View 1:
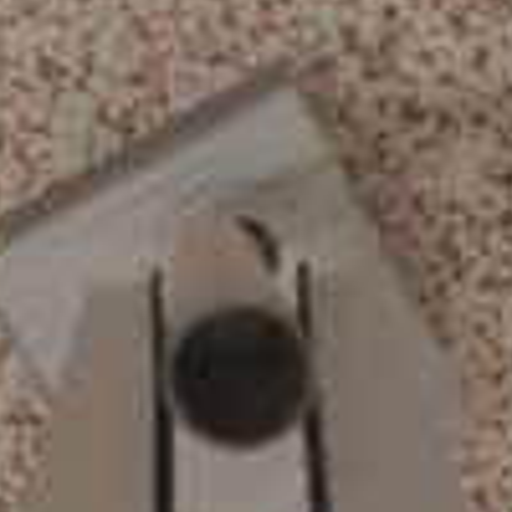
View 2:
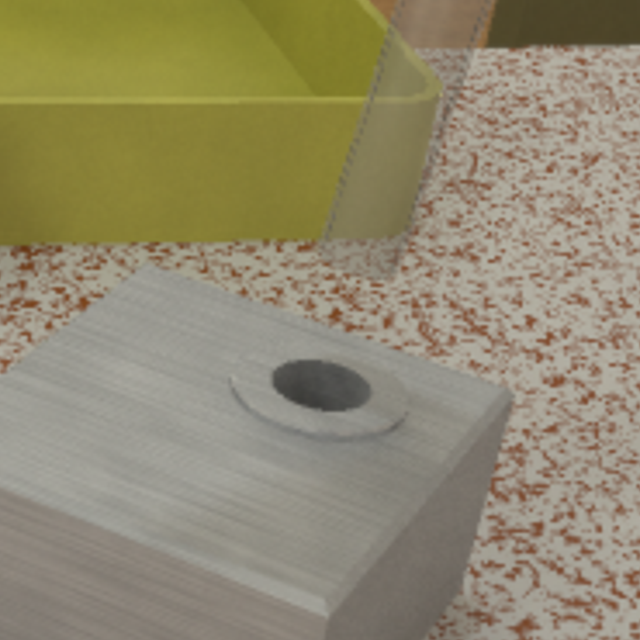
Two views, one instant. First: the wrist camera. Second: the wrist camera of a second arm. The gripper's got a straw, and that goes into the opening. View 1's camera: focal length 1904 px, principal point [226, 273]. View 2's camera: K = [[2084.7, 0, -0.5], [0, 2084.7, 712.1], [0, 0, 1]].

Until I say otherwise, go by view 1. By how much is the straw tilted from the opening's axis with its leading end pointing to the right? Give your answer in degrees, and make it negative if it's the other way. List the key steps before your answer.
Leading end at [210, 245]
50 mm back along its center line: [216, 272]
If it were straight, that would be at [211, 329]
The difference has a component of 5.2 px to the right
At about 8.43 px/mm, that's 5.2 / 8.43 = 0.6 mm
Its rear end leans asin(0.6 / 50) = 1° that way, so its leading end points to the left
Answer: -1
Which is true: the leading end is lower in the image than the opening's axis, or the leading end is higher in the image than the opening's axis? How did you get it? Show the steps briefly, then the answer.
Leading end at [210, 245], opening at [236, 260]
Gap along the axis ≈ 15.3 mm
Pushed straight in, it lands at [210, 225]
Its miss has a component of 34.4 px toward the top of the picture
Scale that way ≈ 6.42 px/mm
Offset = 34.4 / 6.42 = 5.4 mm
Answer: higher
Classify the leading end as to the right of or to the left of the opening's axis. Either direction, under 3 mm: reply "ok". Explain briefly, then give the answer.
Leading end at [210, 245], opening at [236, 260]
Gap along the axis ≈ 15.3 mm
Pushed straight in, it lands at [210, 225]
Its miss has a component of 26.1 px to the left
Scale that way ≈ 6.55 px/mm
Offset = 26.1 / 6.55 = 4.0 mm
Answer: left
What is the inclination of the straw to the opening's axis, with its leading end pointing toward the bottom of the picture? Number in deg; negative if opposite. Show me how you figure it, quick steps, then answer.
Leading end at [210, 245]
50 mm back along its center line: [216, 272]
If it were straight, that would be at [211, 329]
The difference has a component of 56.8 px toward the top of the picture
At about 8.2 px/mm, that's 56.8 / 8.2 = 6.9 mm
Its rear end leans asin(6.9 / 50) = 8° that way, so its leading end points toward the bottom of the picture
Answer: 8
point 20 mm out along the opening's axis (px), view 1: [238, 289]
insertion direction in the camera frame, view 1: [-0.01, -0.21, 0.98]
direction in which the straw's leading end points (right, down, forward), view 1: [-0.02, -0.08, 1.00]
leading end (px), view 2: [357, 260]
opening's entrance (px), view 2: [321, 385]
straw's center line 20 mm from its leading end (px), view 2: [406, 114]
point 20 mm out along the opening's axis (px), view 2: [350, 247]
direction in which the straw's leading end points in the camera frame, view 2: [-0.21, 0.79, 0.57]
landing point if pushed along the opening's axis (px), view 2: [335, 363]
